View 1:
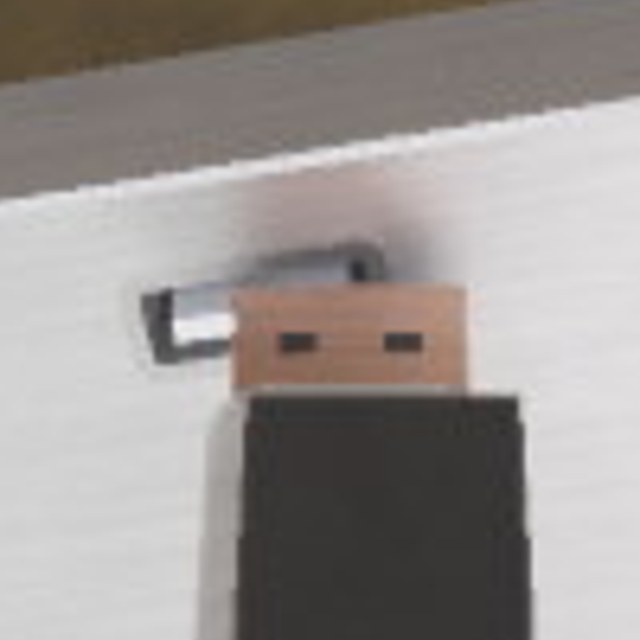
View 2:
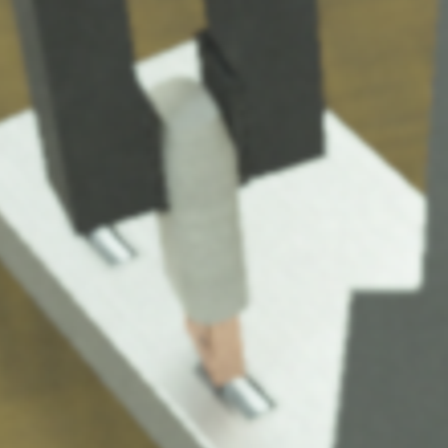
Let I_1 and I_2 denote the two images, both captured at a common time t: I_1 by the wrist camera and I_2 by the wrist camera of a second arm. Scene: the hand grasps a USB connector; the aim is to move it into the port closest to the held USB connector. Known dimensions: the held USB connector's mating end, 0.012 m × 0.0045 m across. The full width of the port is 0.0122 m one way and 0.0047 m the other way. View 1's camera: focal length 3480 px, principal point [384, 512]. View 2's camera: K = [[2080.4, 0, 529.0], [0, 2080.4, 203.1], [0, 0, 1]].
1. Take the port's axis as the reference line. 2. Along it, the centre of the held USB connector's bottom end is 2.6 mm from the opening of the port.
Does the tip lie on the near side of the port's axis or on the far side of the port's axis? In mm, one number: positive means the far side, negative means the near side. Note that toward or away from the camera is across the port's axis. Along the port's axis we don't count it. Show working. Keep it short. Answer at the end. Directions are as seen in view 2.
View 2: tip at [215, 353], port at [238, 387]
View 1: tip at [351, 320], port at [258, 312]
Let g be the gap along the axis, d the offset away from view 2's camera, and s the offset to the right in view 2
s ≈ -2.5 mm
In view 2 it looks 4.9 mm out along the axis: 0.69 g + 0.73 d = 4.9
In view 1 it looks 4.8 mm across the axis (right is positive): 0.97 d - 0.22 s = 4.8
Solving: g = 2.5 mm, d = 4.4 mm
Answer: 4.4
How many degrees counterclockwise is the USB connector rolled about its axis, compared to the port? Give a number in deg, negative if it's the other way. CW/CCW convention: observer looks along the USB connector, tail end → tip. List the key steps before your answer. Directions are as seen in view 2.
Across its tip, its midline runs from [199, 358] to [231, 347]
Matched to the port, that would run from [201, 360] to [230, 345]
So it's rolled about 10° clockwise
Answer: -10
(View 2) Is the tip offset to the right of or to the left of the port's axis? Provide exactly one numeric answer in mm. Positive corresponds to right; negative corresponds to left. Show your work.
Tip at [215, 353], port at [238, 387]
Gap along the axis ≈ 2.6 mm
Pushed straight in, it lands at [217, 366]
Its miss has a component of 18.7 px left
Scale that way ≈ 7.57 px/mm
Offset = 18.7 / 7.57 = 2.5 mm
Answer: -2.5
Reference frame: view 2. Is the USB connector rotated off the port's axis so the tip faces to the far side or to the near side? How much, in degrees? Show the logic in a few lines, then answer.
Tip at [215, 353]
30 mm back along its center line: [193, 184]
If it were straight, that would be at [193, 184]
The difference has a component of 0.0 px to the near side
At about 5.29 px/mm, that's 0.0 / 5.29 = 0.0 mm
Its tail end leans asin(0.0 / 30) = 0° that way
Answer: 0 deg
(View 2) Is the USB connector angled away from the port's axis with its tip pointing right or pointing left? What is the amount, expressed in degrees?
0 deg
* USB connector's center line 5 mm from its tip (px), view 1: [350, 373]
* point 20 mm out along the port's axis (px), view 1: [249, 535]
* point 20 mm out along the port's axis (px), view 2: [225, 279]
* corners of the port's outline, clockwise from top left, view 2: [199, 368], [229, 353], [278, 406], [248, 422]
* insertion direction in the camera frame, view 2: [-0.01, 0.74, 0.67]
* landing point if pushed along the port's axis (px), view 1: [351, 294]
